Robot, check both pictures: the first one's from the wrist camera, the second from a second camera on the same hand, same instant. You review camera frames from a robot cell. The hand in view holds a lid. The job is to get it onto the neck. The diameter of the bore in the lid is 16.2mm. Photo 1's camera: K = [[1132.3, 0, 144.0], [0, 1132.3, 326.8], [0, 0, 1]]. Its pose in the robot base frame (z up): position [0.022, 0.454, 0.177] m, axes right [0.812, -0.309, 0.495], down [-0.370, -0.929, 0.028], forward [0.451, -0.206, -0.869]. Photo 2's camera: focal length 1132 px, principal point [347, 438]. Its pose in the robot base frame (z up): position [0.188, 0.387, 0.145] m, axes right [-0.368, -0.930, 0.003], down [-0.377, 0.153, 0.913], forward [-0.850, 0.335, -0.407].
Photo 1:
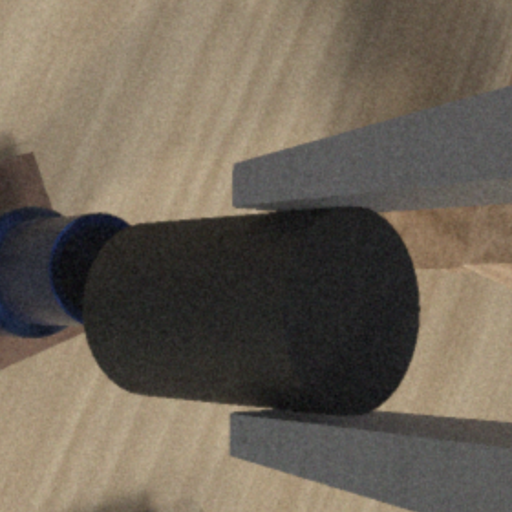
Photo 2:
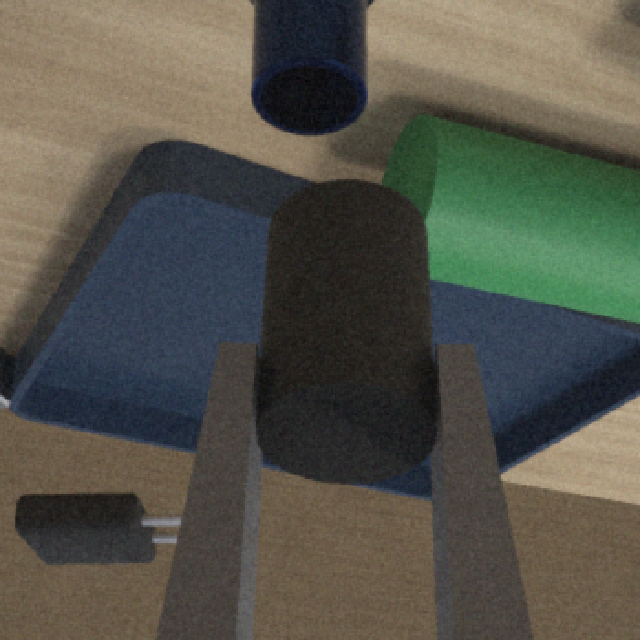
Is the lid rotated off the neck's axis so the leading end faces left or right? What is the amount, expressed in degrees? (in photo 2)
Right, 0.6°
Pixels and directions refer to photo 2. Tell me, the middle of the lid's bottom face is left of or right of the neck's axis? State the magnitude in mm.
Right, 4.8 mm
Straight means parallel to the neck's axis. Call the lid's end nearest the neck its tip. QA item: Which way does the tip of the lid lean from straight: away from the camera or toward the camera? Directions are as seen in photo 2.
The tip leans 10.0° away from the camera.
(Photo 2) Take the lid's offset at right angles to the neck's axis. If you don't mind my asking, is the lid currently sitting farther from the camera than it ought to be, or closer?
farther
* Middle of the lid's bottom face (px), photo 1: [150, 309]
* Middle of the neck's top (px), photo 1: [101, 270]
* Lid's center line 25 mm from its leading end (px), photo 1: [319, 311]
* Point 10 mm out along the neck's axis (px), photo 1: [140, 268]
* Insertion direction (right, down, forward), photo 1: [-0.49, -0.03, 0.87]
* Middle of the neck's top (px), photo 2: [309, 99]
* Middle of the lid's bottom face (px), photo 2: [347, 237]
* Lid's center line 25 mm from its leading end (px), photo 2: [346, 403]
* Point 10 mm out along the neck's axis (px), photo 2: [308, 164]
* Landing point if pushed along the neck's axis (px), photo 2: [347, 117]
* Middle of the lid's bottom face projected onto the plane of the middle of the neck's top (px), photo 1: [78, 307]
